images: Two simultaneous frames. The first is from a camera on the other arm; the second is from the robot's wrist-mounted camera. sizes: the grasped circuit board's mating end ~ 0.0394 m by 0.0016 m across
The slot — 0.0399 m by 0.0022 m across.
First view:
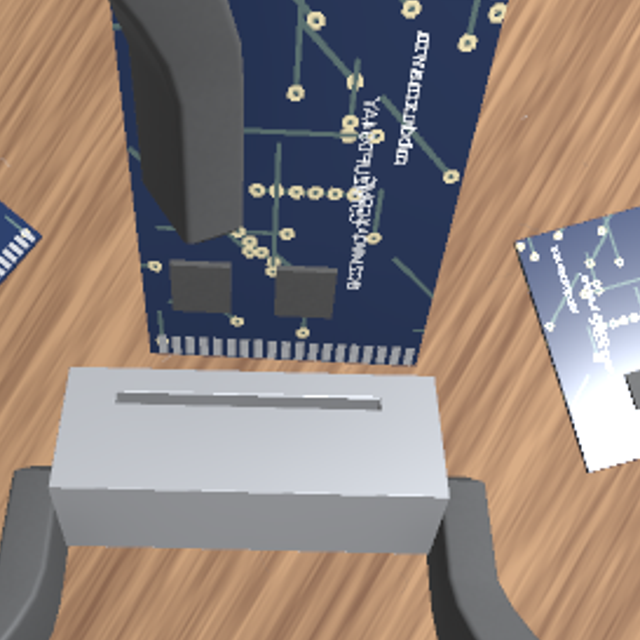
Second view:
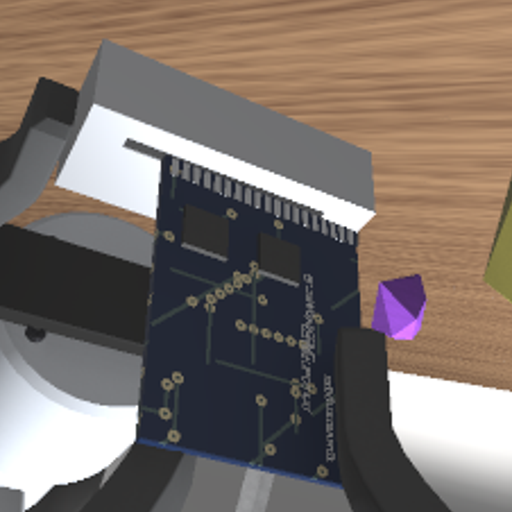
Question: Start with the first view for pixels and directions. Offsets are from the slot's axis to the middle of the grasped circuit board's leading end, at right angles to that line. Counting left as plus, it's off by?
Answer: -4.9 mm

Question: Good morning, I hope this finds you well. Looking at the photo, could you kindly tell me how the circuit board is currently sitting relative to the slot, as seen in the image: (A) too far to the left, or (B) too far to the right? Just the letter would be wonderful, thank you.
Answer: B

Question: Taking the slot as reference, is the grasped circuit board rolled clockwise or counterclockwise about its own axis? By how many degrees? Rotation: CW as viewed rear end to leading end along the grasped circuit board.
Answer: 1.8 deg clockwise

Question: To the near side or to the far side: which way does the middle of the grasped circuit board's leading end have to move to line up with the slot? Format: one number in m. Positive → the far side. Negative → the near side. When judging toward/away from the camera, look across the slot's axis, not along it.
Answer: -0.0046

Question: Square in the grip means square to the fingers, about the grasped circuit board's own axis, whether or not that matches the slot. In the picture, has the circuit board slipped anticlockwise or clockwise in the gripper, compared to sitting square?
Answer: clockwise

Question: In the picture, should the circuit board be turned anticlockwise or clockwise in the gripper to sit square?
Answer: anticlockwise
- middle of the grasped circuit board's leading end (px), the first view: (283,356)
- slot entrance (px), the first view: (248,400)
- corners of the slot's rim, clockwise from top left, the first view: (116,391), (379,398), (380,409), (114,402)
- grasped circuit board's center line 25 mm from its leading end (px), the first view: (292,218)
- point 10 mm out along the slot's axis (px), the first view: (249,354)
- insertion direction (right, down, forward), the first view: [-0.02, 0.55, 0.84]
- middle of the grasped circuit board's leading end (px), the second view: (264,196)
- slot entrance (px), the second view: (228,181)
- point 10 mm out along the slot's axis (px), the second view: (227,223)
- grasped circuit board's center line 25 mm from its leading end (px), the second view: (262,312)
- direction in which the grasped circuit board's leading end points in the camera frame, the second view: [-0.01, -0.87, 0.50]
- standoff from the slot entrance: 0.0049 m
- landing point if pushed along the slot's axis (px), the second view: (264,176)
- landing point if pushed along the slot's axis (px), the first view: (281,378)

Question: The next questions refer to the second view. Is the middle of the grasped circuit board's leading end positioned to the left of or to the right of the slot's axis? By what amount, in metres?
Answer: 0.0065 m right

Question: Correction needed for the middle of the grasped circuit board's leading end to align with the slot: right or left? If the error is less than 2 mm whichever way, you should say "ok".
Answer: left
